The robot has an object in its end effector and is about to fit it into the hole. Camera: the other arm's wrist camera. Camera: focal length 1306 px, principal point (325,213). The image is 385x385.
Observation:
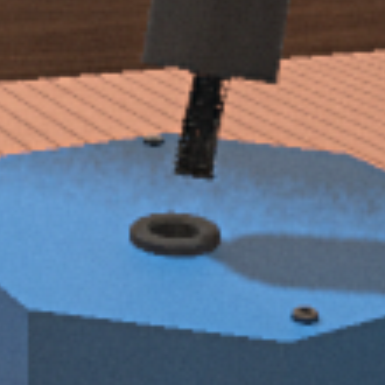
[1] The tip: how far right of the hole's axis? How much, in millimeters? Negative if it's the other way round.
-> 2.8
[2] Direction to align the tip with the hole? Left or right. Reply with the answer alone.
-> Left
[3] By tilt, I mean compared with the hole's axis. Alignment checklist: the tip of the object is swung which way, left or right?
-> left
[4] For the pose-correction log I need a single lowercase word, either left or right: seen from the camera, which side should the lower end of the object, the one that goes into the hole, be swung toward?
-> right
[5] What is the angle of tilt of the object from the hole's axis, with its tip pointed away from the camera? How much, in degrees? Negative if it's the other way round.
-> -14
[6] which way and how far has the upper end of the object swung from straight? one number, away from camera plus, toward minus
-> +14°
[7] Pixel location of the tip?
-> (193,176)
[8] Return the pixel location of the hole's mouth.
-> (175,227)
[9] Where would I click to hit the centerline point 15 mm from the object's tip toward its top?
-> (206,93)
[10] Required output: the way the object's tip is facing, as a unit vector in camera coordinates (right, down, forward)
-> [-0.16, 0.98, 0.10]
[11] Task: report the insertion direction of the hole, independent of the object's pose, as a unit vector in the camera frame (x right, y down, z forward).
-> [-0.09, 0.93, 0.35]
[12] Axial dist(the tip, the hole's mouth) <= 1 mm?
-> No
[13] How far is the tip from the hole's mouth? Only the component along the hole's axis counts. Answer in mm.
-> 11.1 mm
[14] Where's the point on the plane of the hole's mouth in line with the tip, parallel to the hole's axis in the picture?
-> (190,233)
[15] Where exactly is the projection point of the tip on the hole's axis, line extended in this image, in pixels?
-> (178,170)
